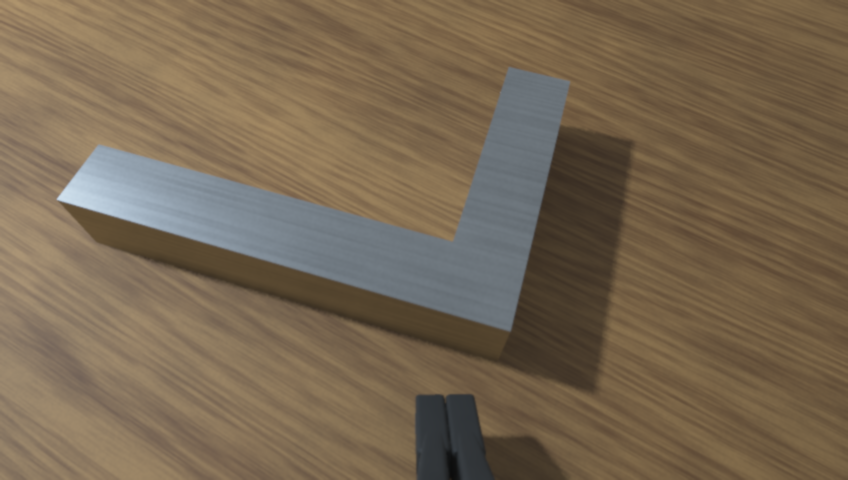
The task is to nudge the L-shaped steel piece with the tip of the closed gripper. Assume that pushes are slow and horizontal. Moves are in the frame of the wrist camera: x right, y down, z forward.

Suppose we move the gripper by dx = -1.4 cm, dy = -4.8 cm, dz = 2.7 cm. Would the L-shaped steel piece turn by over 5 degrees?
Yes.

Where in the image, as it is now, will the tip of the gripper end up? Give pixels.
(395, 224)

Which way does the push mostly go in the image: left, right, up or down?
up

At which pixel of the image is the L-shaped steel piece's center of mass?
(375, 224)
